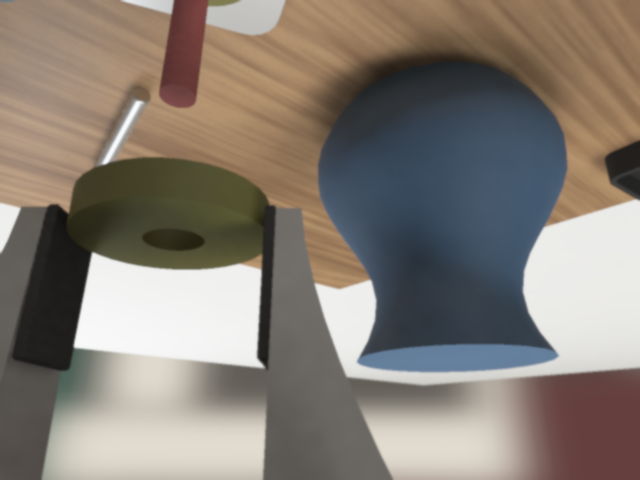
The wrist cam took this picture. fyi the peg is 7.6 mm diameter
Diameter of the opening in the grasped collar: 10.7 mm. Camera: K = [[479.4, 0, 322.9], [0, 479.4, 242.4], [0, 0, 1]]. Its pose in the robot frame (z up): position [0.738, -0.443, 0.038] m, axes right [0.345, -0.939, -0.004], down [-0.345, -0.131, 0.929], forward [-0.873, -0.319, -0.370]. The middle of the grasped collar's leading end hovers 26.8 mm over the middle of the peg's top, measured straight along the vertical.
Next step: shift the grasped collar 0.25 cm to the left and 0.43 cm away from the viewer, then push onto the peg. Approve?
Not yet. Swing the grasped collar's back end 3° to the left, pivoting on its leading end. Then make that move, and slide it straight on.

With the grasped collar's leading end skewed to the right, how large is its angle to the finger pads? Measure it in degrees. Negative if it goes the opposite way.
-3

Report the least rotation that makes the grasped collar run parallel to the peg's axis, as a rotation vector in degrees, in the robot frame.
[-3, -1, 0]

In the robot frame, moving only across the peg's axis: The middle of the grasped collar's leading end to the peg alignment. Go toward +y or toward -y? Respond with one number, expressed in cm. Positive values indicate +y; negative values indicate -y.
0.25

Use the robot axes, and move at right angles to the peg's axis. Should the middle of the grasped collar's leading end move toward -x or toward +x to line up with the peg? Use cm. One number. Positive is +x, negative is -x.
-0.43

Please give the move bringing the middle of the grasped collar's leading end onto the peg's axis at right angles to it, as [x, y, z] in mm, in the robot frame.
[-4.3, 2.5, 0.0]
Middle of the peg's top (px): [177, 96]
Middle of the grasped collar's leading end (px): [176, 205]
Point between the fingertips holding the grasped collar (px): [174, 221]
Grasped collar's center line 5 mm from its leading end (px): [174, 230]
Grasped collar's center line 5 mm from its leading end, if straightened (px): [173, 230]
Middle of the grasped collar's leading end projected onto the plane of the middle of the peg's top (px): [192, 86]
